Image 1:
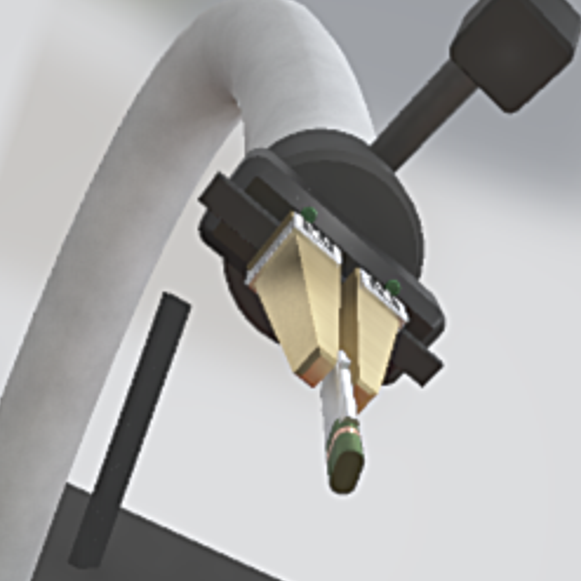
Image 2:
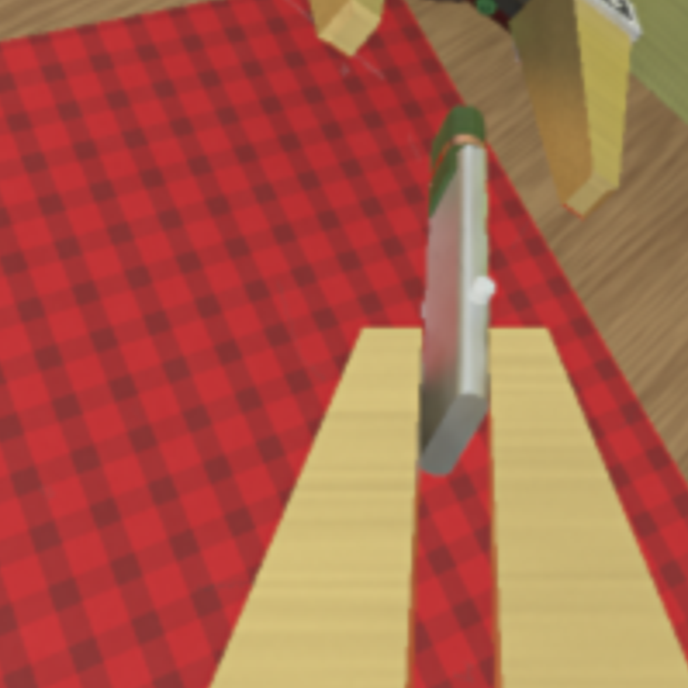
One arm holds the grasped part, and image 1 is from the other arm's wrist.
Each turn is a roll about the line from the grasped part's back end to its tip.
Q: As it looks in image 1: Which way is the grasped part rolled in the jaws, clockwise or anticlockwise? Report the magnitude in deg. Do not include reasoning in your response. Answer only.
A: 24° anticlockwise
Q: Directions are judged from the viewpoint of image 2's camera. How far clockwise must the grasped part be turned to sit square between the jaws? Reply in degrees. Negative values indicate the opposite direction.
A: -24
